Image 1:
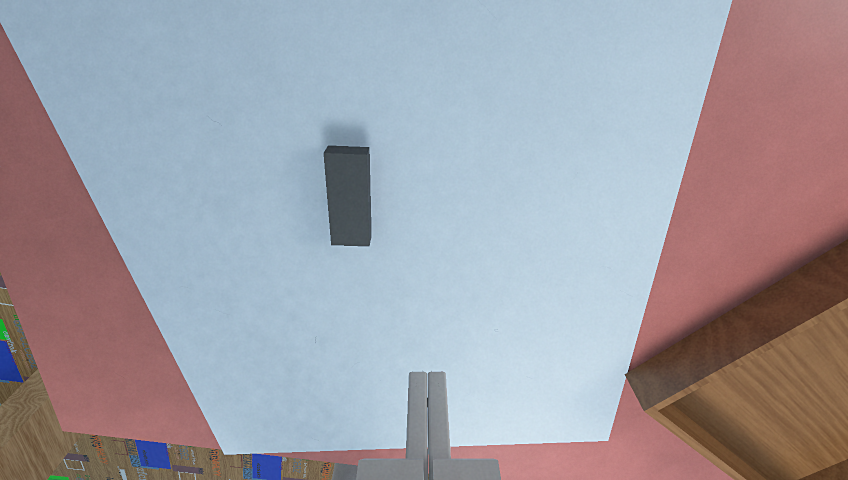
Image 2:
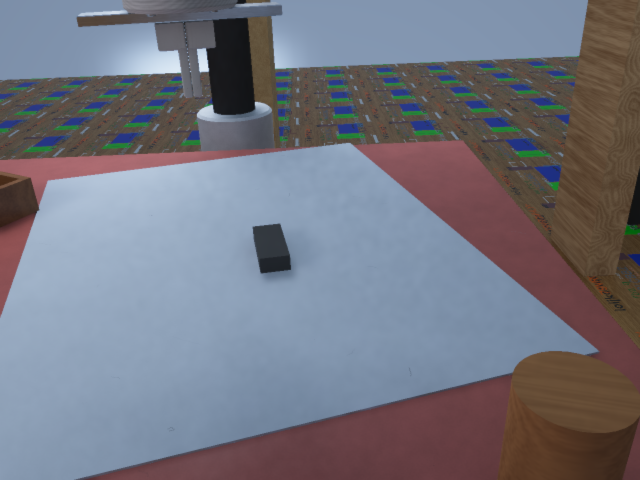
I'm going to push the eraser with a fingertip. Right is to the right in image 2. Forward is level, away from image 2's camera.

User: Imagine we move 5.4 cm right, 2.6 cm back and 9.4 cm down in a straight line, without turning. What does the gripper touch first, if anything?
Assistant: Nothing
